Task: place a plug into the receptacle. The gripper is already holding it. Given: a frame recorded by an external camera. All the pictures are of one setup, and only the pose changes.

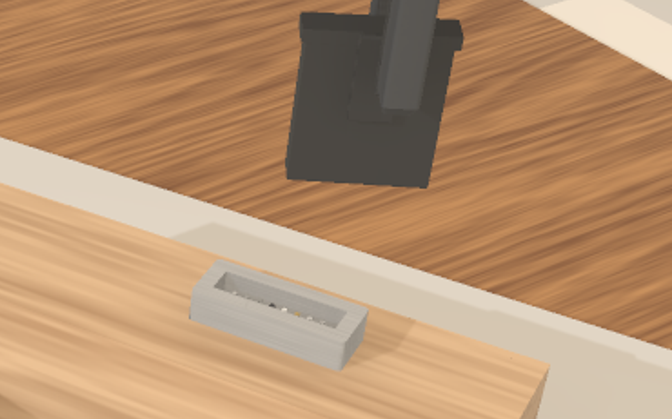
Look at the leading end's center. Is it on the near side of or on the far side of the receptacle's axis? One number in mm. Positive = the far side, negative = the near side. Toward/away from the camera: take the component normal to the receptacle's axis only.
-5
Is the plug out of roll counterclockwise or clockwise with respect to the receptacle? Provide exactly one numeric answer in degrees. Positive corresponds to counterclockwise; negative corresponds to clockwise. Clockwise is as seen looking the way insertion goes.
25
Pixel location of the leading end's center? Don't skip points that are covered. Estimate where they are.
[355, 176]

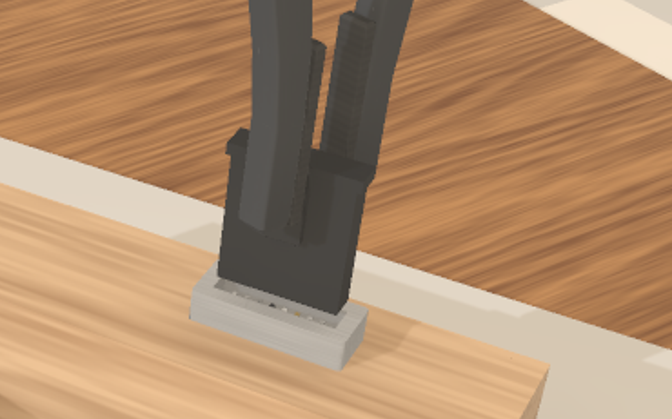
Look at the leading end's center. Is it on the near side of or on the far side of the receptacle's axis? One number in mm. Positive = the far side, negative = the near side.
0
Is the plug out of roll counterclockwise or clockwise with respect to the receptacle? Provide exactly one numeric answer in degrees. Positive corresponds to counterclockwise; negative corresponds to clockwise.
0
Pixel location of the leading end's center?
[281, 289]

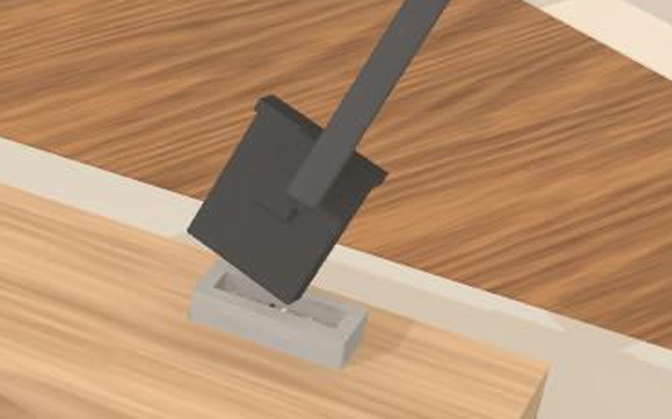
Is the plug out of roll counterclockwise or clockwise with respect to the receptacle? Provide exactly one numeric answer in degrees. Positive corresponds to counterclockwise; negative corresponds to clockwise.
-6
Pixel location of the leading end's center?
[241, 265]

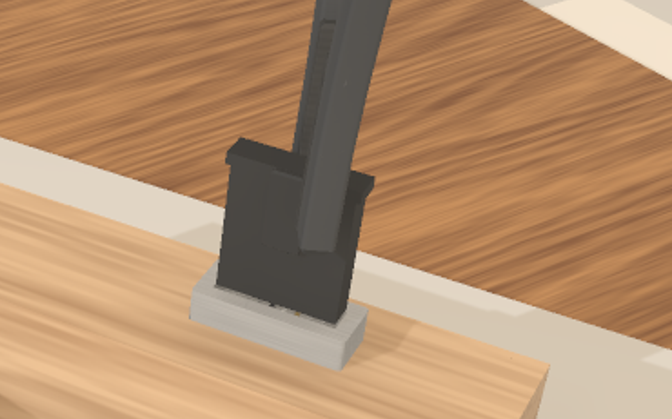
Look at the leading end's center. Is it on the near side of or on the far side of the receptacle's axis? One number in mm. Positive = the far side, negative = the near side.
0
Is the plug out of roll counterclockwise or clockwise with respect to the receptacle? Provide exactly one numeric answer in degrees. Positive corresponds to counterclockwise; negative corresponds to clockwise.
0
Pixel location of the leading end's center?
[280, 298]

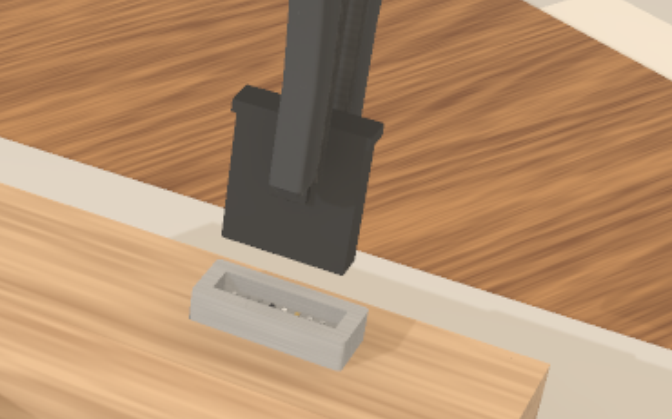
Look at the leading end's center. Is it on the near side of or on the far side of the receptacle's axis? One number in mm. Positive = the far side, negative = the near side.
0
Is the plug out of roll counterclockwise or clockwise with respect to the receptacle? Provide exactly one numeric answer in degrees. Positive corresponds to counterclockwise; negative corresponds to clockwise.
0
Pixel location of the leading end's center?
[286, 249]
